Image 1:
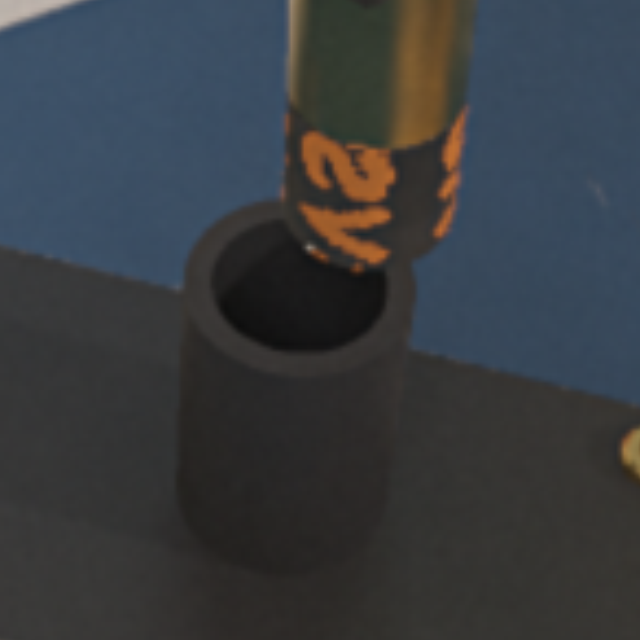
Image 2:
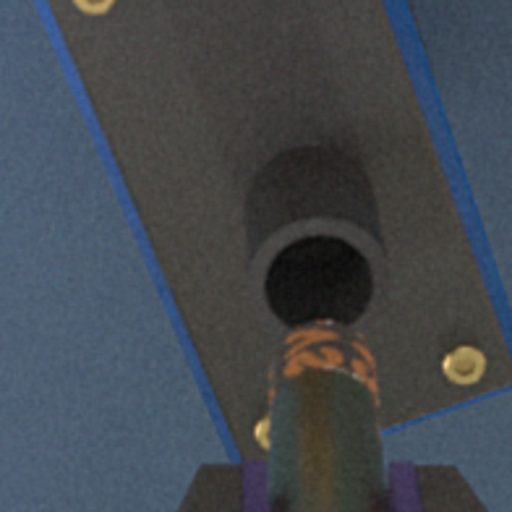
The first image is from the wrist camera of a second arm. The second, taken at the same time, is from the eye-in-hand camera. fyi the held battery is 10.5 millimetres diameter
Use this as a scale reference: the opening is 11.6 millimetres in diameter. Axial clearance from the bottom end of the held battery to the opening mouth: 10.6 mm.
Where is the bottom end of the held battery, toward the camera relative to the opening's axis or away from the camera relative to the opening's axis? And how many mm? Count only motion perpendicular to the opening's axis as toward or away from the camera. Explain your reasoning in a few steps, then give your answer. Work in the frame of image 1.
Image 1: tip at (367, 208), opening at (299, 284)
Image 2: tip at (322, 367), opening at (319, 285)
Let g be the gap along the axis, d the offset away from image 1's camera, and s the offset to the right in image 1
s ≈ 3.8 mm
In image 1 it looks 5.0 mm out along the axis: 0.65 g + 0.76 d - 0.01 s = 5.0
In image 2 it looks -0.5 mm across the axis (right is positive): 0.91 d + 0.41 s = -0.5
Solving: g = 10.4 mm, d = -2.3 mm
Answer: toward, 2.3 mm
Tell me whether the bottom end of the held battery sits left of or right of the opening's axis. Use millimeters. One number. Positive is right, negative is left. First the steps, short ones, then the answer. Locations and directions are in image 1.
Tip at (367, 208), opening at (299, 284)
Gap along the axis ≈ 10.6 mm
Pushed straight in, it lands at (355, 317)
Its miss has a component of 58.6 px right
Scale that way ≈ 15.44 px/mm
Offset = 58.6 / 15.44 = 3.8 mm
Answer: 3.8
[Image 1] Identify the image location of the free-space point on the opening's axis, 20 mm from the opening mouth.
(318, 67)
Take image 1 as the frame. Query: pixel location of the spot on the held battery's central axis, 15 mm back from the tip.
(381, 35)
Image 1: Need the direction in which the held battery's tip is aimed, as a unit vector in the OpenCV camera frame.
[-0.01, 0.64, 0.77]
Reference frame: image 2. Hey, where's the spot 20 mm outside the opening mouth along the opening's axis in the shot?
(328, 368)
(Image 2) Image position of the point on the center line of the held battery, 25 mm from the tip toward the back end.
(327, 488)
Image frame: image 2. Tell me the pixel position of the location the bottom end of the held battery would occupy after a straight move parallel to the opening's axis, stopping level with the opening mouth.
(318, 324)
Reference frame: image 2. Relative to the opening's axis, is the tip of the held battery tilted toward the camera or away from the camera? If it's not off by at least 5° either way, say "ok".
ok
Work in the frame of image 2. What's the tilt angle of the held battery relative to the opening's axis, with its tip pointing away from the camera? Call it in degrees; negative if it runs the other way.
1
